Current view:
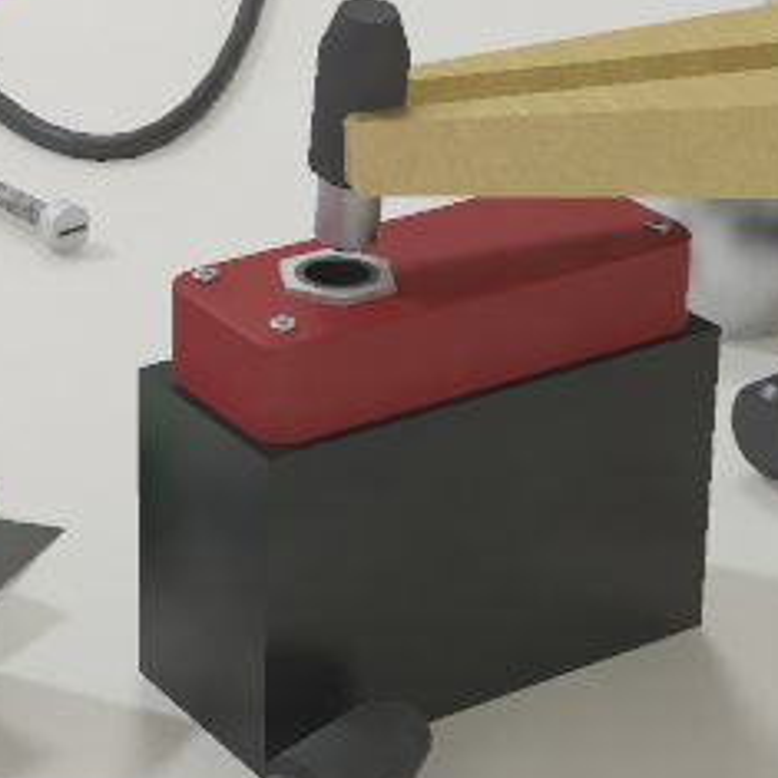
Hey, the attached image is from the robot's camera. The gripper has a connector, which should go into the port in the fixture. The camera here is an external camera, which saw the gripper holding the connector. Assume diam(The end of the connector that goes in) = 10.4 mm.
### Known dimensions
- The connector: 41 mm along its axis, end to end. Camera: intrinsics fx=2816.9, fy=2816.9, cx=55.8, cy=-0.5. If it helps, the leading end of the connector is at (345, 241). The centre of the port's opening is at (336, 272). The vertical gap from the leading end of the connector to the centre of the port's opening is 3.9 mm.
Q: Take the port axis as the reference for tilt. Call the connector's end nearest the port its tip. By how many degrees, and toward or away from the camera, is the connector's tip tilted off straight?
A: 7.1 degrees, away from the camera.
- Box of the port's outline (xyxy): [303, 259, 370, 286]
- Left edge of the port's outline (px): (303, 271)
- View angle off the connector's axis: 59.9°
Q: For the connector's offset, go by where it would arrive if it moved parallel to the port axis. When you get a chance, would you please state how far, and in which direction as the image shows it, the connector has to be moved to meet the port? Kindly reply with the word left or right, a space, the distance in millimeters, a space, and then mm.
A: left 1.2 mm
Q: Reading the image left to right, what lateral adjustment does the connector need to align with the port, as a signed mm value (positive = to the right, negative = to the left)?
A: -1.2 mm
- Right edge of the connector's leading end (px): (367, 243)
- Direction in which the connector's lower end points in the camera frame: [-0.04, 0.90, 0.43]
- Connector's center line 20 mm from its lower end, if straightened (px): (347, 124)
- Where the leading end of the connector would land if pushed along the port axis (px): (344, 263)
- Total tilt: 8.1°
